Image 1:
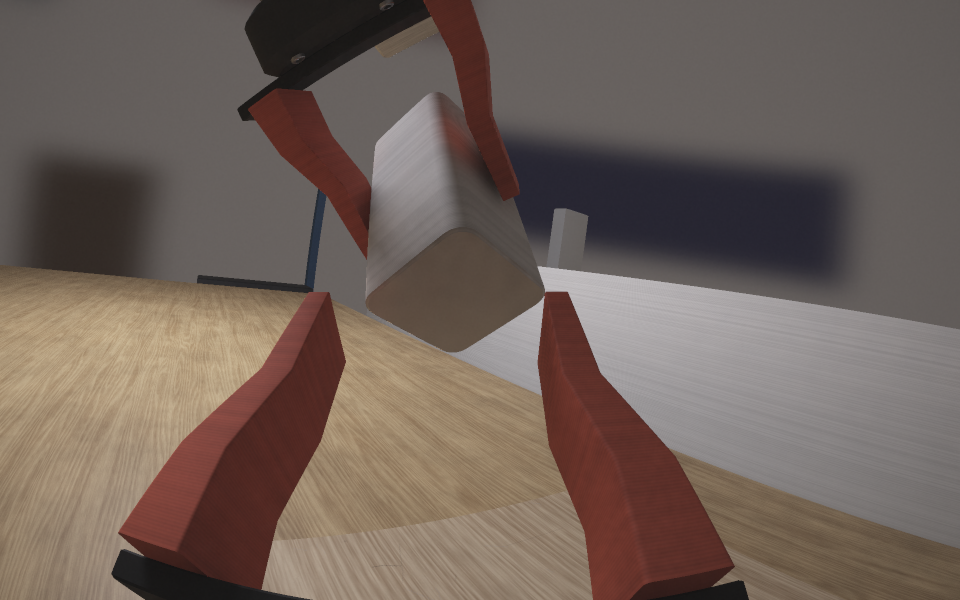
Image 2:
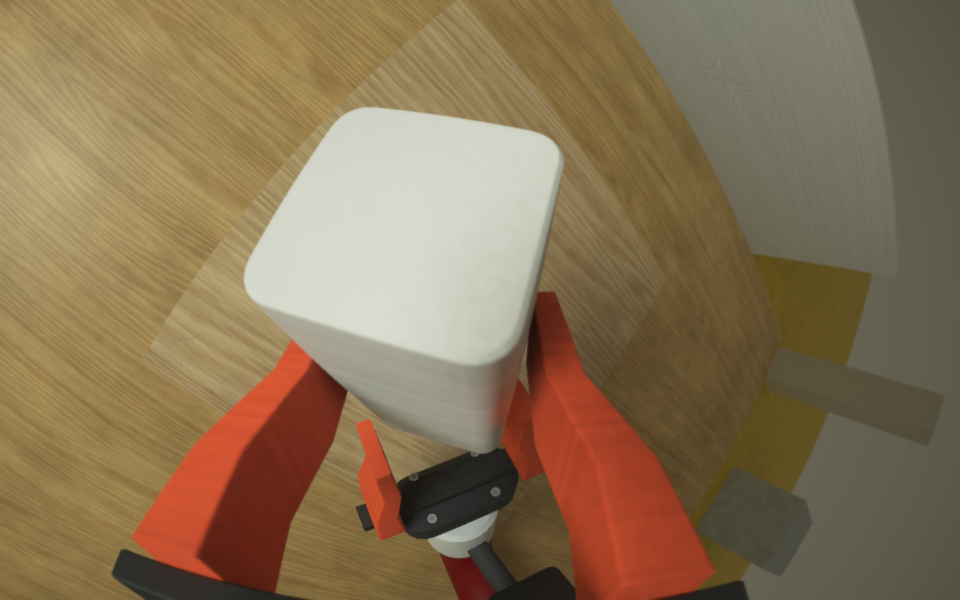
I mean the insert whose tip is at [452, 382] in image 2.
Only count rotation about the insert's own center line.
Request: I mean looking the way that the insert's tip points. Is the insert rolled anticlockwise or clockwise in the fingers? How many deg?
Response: Clockwise, 16°
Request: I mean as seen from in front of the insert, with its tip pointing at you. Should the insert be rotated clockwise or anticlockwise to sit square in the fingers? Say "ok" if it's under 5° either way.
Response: Clockwise
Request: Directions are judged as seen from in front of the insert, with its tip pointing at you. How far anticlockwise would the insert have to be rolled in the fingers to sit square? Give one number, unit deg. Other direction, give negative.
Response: -16
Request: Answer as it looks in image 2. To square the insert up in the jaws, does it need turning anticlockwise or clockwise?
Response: Anticlockwise
